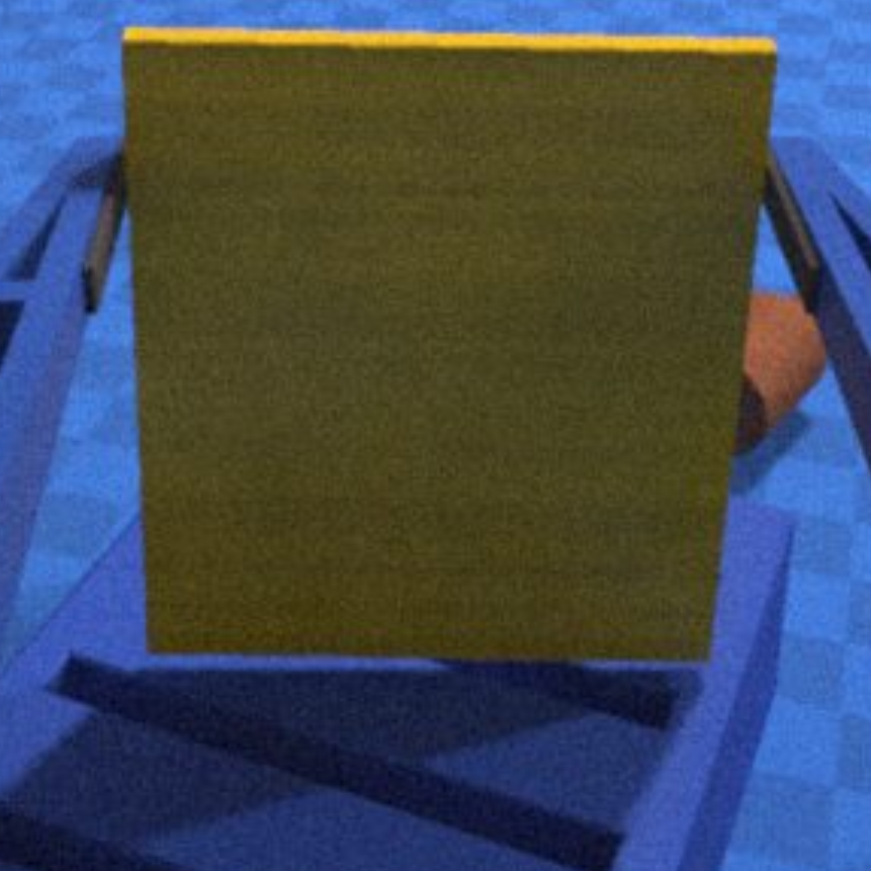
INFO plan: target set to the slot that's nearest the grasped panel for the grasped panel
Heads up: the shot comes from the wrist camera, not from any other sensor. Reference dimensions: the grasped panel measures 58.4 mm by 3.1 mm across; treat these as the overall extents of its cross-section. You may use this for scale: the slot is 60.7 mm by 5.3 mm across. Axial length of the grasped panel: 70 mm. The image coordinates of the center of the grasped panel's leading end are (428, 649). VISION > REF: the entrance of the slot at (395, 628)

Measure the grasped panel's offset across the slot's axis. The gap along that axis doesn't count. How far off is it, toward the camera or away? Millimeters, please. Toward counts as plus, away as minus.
+6 mm

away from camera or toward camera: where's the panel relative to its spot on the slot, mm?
toward camera, 6 mm

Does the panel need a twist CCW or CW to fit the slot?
It needs a 22.8° twist CW.

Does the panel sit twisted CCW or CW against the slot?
It sits twisted 22.8° CCW.
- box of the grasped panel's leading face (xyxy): [147, 635, 709, 664]
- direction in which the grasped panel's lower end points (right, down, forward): [-0.02, 0.92, 0.39]
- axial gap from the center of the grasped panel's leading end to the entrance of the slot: 3 mm
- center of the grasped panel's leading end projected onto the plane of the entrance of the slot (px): (428, 668)
